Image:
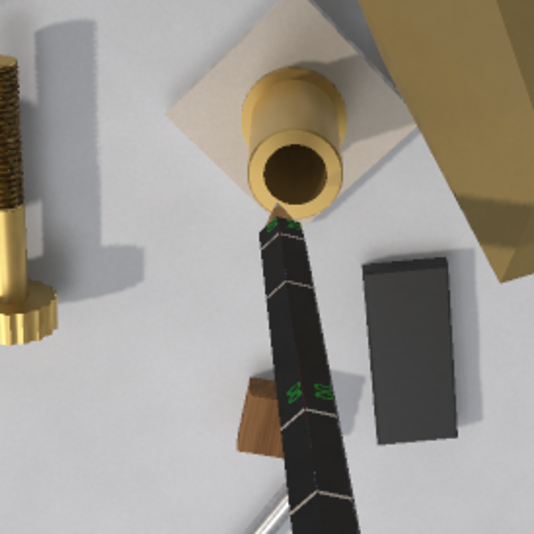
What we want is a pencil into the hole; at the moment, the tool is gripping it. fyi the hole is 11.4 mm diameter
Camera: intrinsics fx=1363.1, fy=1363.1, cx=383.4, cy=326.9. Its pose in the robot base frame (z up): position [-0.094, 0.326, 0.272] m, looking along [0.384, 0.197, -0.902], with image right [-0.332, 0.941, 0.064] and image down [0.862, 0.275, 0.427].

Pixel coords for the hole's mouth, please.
[295, 174]

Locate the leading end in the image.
[277, 205]

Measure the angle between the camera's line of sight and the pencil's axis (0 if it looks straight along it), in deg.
22°

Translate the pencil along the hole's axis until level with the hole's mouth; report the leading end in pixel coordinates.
[277, 196]

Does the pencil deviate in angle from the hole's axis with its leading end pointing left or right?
left

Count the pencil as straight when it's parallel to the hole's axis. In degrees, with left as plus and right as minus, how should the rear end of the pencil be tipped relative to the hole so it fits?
+3°

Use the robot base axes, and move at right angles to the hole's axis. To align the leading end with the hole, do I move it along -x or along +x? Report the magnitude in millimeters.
-x, 4.9 mm

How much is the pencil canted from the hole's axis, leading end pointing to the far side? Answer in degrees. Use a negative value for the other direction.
-1

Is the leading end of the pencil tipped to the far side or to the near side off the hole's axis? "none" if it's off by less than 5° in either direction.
none

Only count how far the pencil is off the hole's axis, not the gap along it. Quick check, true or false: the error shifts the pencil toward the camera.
False

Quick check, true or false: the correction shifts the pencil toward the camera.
True

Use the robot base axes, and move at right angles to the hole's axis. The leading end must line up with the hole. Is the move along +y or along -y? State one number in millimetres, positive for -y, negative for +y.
-1.7

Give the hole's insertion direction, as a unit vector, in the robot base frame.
[0.00, 0.00, -1.00]

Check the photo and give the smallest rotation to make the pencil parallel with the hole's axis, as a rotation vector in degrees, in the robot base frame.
[4, 0, 0]
